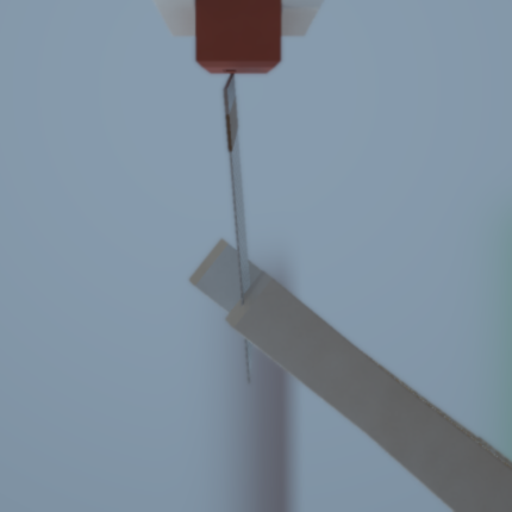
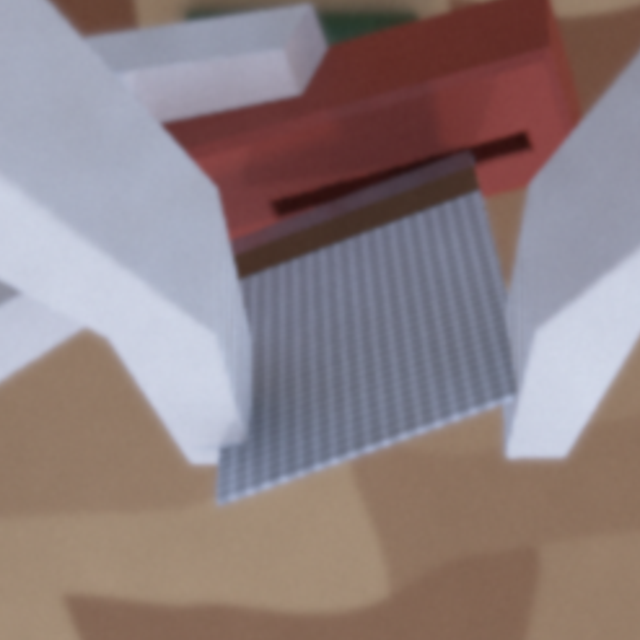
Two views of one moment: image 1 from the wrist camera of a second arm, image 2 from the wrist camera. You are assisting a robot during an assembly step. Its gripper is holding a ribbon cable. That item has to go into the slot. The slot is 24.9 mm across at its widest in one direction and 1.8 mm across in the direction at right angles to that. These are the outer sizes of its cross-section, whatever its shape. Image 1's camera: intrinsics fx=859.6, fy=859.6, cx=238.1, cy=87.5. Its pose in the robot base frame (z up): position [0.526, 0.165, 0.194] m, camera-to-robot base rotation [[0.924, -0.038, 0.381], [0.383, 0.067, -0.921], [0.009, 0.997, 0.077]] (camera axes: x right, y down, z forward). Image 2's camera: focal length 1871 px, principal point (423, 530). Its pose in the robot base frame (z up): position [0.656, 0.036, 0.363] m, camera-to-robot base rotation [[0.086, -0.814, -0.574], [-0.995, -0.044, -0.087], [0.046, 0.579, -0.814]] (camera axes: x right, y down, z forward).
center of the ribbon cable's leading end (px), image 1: (229, 80)
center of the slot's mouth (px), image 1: (229, 71)
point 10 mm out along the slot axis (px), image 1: (229, 128)
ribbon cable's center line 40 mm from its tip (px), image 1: (247, 305)
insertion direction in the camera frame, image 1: [0.00, -1.00, 0.01]
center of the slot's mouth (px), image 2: (399, 176)
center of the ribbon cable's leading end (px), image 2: (350, 198)
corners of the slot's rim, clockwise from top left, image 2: (270, 202), (526, 132), (531, 149), (277, 218)
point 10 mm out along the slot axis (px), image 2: (394, 227)
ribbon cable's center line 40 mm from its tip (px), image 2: (367, 392)
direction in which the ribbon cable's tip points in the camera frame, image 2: [-0.07, -0.51, 0.86]
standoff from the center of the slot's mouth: 1.7 mm
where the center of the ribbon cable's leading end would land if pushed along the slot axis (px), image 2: (351, 190)
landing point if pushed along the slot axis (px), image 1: (229, 70)
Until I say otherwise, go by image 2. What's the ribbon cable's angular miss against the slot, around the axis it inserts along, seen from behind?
3 degrees counterclockwise
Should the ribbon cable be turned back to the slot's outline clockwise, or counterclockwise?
clockwise
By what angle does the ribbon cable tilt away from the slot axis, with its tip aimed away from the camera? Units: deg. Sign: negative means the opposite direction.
7
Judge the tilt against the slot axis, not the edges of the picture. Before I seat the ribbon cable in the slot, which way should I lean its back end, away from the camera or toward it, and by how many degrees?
Away from the camera, by 7 degrees.
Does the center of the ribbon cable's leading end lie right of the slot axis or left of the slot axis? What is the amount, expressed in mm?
left, 4.3 mm
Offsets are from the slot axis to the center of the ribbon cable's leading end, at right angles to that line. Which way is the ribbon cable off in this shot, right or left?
It's off to the left.
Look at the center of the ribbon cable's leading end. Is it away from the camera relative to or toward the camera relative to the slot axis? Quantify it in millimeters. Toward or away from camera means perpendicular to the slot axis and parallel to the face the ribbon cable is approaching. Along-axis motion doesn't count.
away, 2.0 mm
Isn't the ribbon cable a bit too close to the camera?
No
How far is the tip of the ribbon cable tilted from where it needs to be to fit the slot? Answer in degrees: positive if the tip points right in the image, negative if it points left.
-5°
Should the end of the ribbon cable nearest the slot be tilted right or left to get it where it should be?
right
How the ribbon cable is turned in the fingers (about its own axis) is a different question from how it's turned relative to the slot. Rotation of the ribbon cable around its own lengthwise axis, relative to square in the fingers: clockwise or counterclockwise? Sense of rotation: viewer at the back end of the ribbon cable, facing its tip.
counterclockwise
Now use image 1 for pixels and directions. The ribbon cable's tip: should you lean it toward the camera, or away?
away
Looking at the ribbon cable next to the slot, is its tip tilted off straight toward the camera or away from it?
Its tip is tilted off toward the camera.
